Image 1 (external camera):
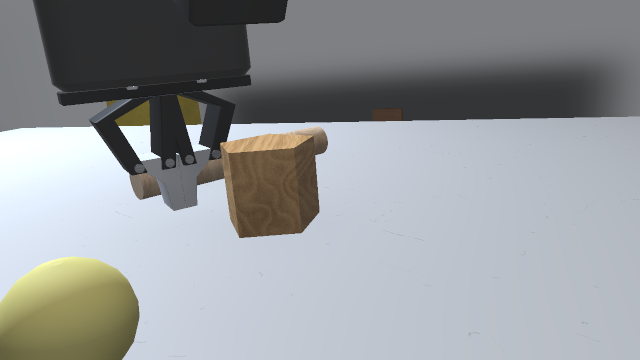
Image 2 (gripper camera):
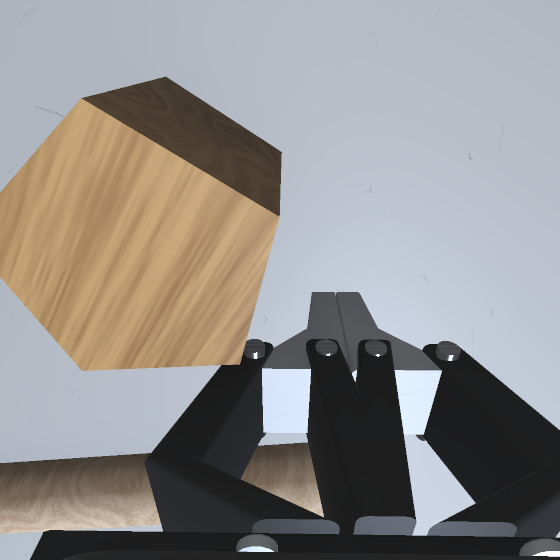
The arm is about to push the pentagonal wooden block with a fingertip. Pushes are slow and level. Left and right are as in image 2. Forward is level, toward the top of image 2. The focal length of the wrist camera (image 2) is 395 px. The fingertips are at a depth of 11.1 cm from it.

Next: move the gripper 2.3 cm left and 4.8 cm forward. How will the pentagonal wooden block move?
It slides, and turns counterclockwise by about 45° (seen from above).

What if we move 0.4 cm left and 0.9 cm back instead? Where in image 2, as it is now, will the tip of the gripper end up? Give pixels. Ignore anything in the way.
(316, 346)
